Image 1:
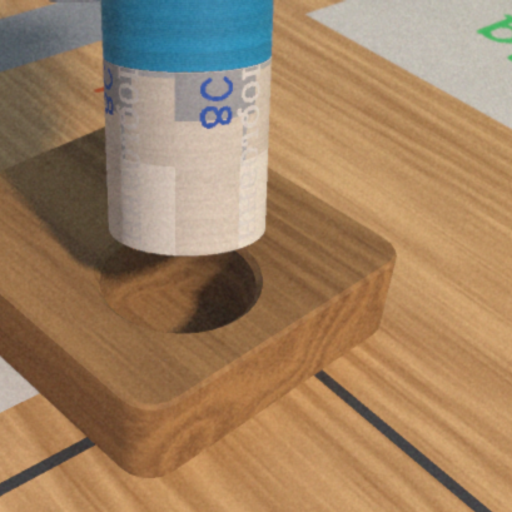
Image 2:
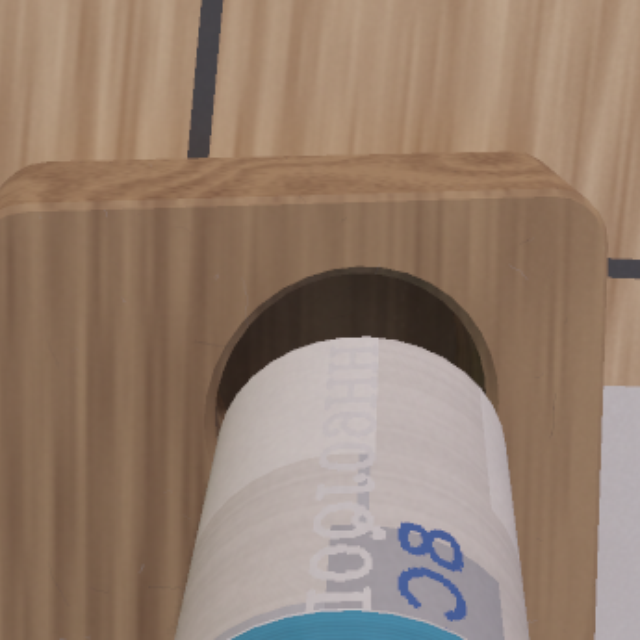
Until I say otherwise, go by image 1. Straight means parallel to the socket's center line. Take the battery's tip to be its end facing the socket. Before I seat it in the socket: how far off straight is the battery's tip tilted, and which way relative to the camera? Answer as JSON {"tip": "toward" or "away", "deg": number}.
{"tip": "toward", "deg": 16.4}
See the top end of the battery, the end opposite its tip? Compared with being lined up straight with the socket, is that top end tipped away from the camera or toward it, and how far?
Away from the camera, 16.4 degrees.
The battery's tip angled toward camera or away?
toward
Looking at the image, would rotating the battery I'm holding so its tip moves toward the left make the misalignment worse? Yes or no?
No
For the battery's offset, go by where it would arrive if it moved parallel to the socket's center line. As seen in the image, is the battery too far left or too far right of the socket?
Too far right
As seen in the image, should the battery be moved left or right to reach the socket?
Left
